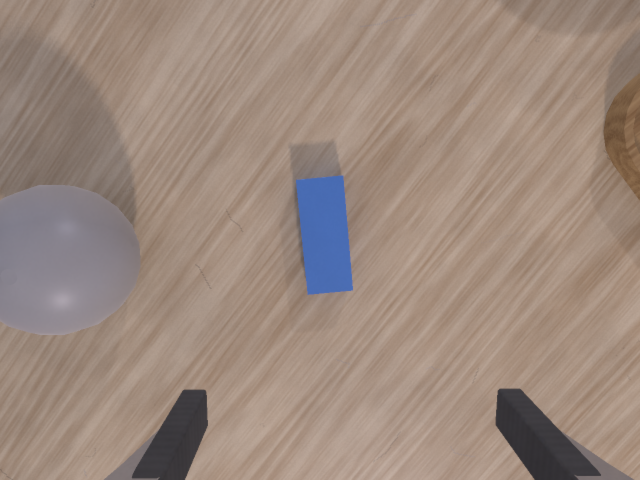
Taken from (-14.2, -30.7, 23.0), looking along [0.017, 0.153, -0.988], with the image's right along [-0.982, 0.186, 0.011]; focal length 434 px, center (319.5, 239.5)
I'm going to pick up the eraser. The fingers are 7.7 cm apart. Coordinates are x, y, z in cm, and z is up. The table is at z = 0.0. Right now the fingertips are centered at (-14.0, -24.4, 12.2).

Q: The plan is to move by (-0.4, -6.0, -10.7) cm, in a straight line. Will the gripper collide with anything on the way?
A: No.
